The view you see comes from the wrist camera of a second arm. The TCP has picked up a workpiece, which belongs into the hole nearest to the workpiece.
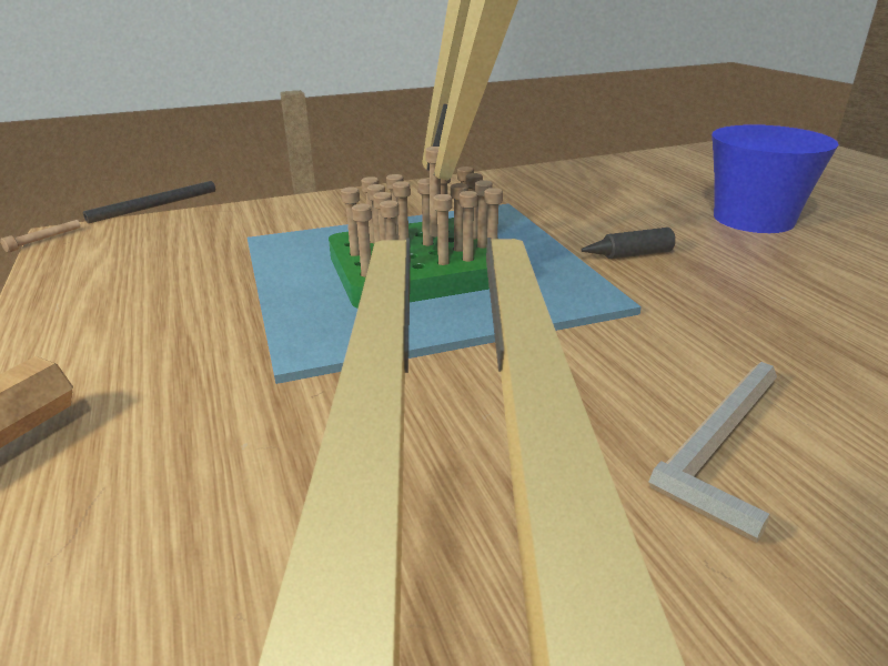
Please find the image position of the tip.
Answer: (435, 234)

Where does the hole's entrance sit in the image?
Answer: (435, 252)

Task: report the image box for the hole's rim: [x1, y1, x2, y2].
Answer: [429, 250, 441, 254]

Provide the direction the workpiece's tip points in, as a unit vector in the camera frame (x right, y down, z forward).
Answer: [0.00, 0.84, 0.54]

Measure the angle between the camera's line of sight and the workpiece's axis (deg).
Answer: 66.0

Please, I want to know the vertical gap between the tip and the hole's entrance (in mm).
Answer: 10.7

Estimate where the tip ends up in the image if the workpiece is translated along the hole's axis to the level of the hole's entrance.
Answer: (435, 253)

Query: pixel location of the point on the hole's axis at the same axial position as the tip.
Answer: (435, 233)

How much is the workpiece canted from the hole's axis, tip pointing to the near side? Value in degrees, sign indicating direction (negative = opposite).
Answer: -2.1

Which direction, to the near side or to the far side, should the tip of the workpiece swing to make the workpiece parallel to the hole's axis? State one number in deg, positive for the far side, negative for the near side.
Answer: -2.1

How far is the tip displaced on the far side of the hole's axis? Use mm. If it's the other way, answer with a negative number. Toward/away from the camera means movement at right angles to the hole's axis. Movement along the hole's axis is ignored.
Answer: -1.9

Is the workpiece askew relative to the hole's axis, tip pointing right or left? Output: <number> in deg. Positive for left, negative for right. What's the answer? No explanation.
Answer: 0.9

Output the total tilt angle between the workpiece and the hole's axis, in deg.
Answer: 2.3
